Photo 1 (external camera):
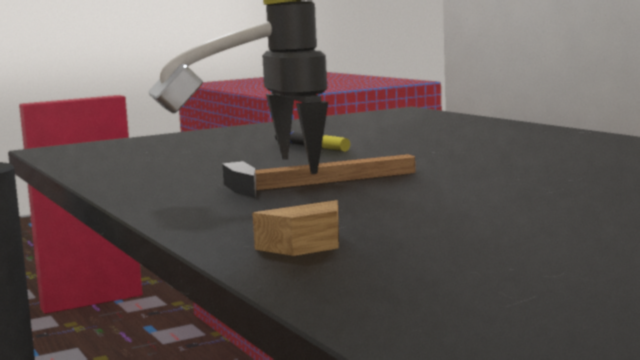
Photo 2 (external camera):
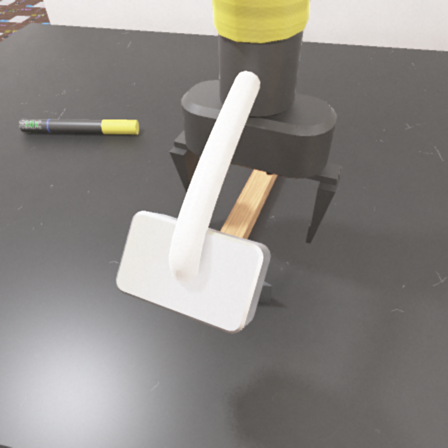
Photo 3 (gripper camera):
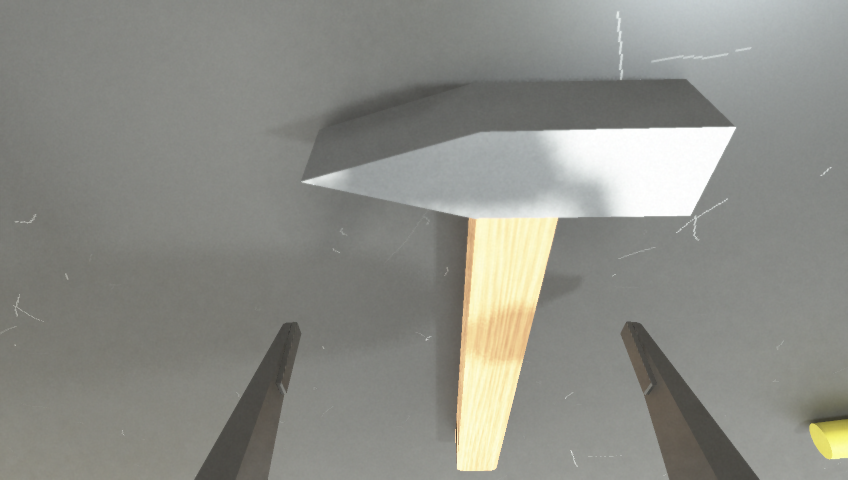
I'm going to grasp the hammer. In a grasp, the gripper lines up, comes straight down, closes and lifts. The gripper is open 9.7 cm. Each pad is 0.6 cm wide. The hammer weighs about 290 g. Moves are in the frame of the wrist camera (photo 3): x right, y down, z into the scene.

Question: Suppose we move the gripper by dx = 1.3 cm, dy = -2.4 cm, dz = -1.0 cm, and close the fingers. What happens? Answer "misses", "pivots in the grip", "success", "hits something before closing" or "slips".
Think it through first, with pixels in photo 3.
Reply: Open fingertips: (335, 248) and (685, 247)
Their height above the table: 1.1 cm
Way in: clear.
The fingers overlap it by 0.6 cm from their tips.
Width at the pads: 1.9 cm
Once gripped, the pads press on it head-on.
Weight: about 290 g
Center of mass: (526, 189), 2.0 cm horizontally from the middle of where it's gripped
The pads can hold that.
Answer: success

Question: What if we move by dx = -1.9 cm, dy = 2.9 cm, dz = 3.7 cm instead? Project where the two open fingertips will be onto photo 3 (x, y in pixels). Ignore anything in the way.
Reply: (277, 381) and (528, 381)

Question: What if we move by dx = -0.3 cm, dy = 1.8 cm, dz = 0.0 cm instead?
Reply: (291, 385) and (614, 385)

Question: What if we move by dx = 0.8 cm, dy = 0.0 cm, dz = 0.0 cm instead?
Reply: (326, 327) and (649, 326)

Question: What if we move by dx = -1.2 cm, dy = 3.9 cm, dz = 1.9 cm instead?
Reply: (281, 430) and (563, 430)
